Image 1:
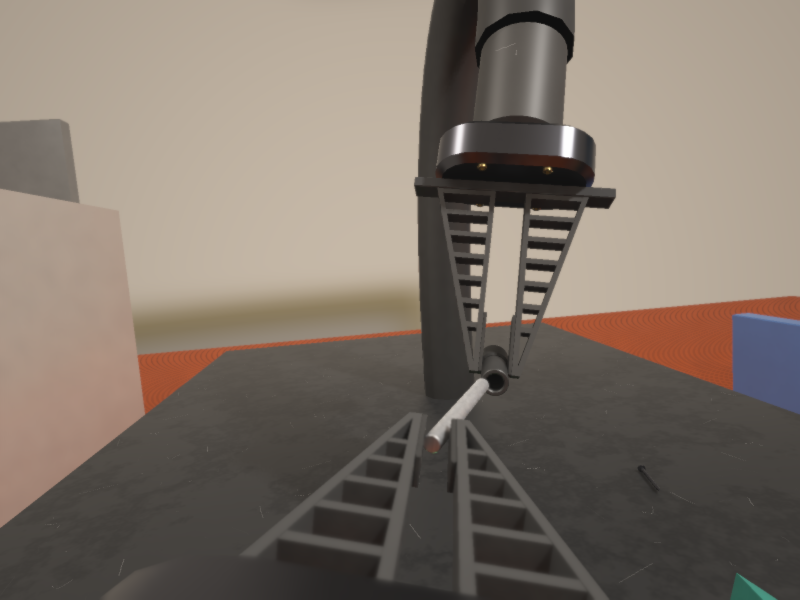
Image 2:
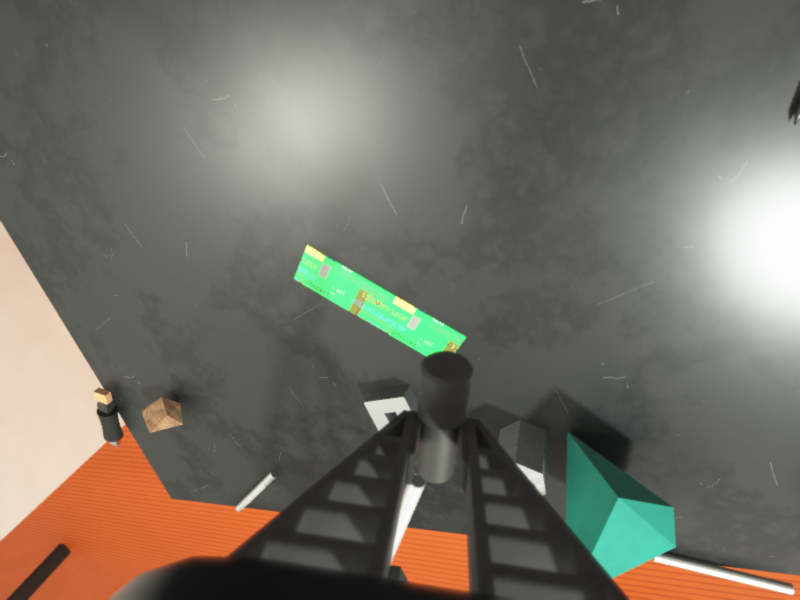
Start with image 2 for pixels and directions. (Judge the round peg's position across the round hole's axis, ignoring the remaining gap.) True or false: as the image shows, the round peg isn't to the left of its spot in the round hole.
False

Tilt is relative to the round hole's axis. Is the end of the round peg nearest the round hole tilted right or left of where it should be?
right

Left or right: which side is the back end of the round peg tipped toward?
Left
